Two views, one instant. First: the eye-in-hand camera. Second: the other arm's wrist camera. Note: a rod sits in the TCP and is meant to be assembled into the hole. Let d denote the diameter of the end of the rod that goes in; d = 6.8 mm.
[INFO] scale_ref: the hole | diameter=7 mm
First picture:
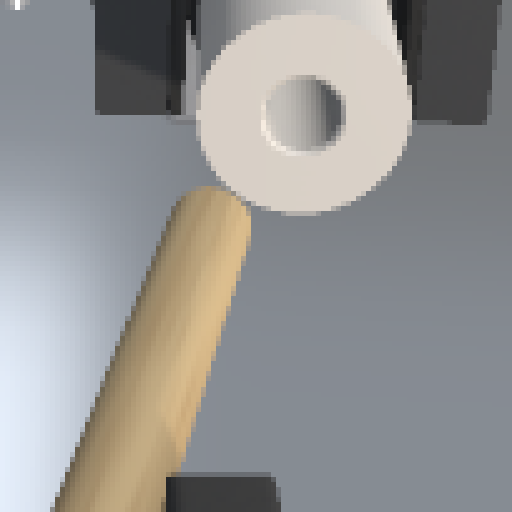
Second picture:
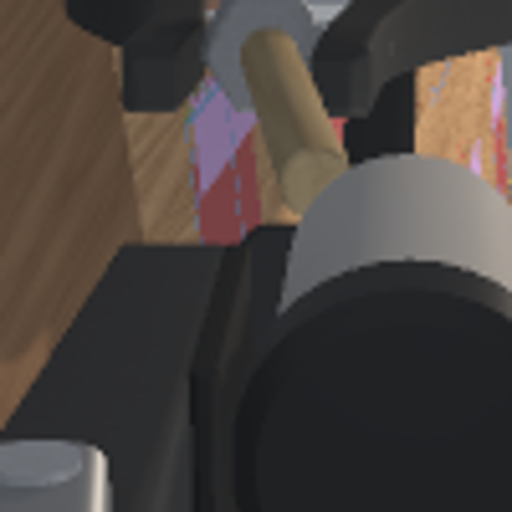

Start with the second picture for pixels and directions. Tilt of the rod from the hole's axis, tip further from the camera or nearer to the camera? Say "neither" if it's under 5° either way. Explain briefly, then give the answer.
Tip at (317, 184)
50 mm back along its center line: (274, 71)
If it were straight, that would be at (336, 68)
The difference has a component of 7.1 px further from the camera
At about 8.74 px/mm, that's 7.1 / 8.74 = 0.8 mm
Its tail end leans asin(0.8 / 50) = 1° that way, so its tip points nearer to the camera
=> neither
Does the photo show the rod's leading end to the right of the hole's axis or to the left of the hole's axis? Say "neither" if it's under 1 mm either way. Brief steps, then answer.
Tip at (317, 184), hole at (409, 271)
Gap along the axis ≈ 20.8 mm
Pushed straight in, it lands at (306, 253)
Its miss has a component of 104.2 px to the left
Scale that way ≈ 12.6 px/mm
Offset = 104.2 / 12.6 = 8.3 mm
=> Left
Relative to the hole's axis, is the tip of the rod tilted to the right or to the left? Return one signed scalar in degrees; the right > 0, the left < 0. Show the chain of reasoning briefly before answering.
Tip at (317, 184)
50 mm back along its center line: (274, 71)
If it were straight, that would be at (336, 68)
The difference has a component of 61.3 px to the left
At about 8.95 px/mm, that's 61.3 / 8.95 = 6.8 mm
Its tail end leans asin(6.8 / 50) = 8° that way, so its tip points to the right
=> 8
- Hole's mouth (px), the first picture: (303, 115)
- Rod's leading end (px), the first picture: (211, 223)
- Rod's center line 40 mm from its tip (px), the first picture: (123, 472)
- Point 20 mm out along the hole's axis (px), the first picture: (312, 205)
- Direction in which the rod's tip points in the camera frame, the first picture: [0.21, -0.47, 0.86]
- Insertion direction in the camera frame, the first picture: [0.08, -0.48, 0.87]
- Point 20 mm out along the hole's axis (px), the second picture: (409, 203)
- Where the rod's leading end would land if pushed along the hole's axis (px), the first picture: (211, 128)
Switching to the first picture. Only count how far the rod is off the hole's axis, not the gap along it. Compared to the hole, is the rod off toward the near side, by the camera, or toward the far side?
Toward the far side, 0.7 mm.
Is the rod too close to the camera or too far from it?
Too far
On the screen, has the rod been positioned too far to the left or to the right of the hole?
It has been positioned too far to the left.
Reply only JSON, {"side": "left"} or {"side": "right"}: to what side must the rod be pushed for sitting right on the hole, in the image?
{"side": "right"}
